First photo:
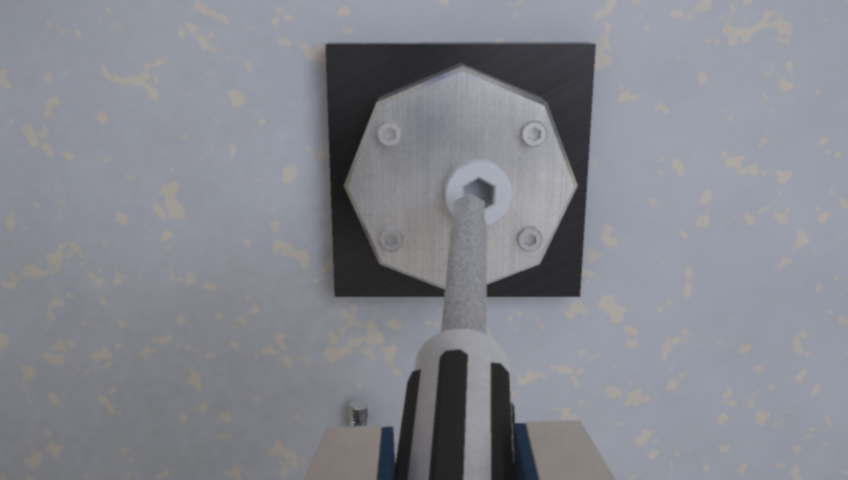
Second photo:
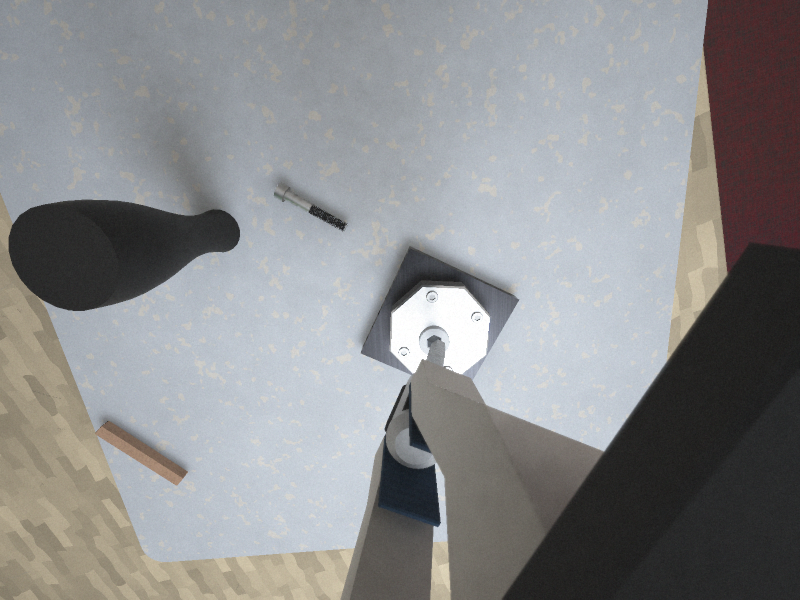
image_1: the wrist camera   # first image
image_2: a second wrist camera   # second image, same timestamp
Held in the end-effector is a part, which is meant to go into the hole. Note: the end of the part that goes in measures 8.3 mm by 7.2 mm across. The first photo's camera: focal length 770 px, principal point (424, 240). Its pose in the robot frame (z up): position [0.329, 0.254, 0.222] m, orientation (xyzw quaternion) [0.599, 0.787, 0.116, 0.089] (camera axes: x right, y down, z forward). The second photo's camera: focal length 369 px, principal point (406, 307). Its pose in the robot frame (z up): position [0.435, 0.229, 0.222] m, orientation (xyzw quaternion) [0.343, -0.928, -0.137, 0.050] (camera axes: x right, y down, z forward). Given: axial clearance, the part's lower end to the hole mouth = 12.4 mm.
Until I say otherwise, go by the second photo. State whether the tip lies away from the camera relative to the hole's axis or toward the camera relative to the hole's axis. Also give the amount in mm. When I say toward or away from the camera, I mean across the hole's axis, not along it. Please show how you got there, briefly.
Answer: The second photo: tip at (438, 346), hole at (434, 342)
The first photo: tip at (469, 207), hole at (478, 196)
Let g be the gap along the axis, d the offset away from the second photo's camera, and s the offset to the right in the second photo
s ≈ 1.9 mm
In the second photo it looks 2.5 mm out along the axis: 0.39 g + 0.92 d - 0.01 s = 2.5
In the first photo it looks -2.9 mm across the axis (right is positive): 0.94 d - 0.35 s = -2.9
Solving: g = 12.1 mm, d = -2.4 mm
Final answer: 2.4 mm toward
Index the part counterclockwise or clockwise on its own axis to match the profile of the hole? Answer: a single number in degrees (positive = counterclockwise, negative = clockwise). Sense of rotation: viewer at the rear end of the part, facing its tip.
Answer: -2
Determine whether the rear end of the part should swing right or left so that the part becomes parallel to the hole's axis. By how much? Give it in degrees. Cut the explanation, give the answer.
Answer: 6 deg right
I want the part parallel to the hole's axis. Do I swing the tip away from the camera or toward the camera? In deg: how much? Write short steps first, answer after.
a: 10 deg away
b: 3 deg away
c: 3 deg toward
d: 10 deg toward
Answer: Tip at (438, 346)
30 mm back along its center line: (434, 362)
If it were straight, that would be at (444, 372)
The difference has a component of 10.3 px toward the camera
At about 1.99 px/mm, that's 10.3 / 1.99 = 5.2 mm
Its rear end leans asin(5.2 / 30) = 10° that way, so its tip points away from the camera
Final answer: d
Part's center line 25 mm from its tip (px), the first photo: (467, 257)
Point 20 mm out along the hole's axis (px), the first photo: (484, 215)
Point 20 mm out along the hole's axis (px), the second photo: (437, 357)
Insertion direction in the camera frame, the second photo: [0.00, -0.29, 0.96]
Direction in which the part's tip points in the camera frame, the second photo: [0.15, -0.14, 0.98]
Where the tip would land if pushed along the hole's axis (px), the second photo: (436, 338)
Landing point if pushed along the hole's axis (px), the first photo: (466, 195)
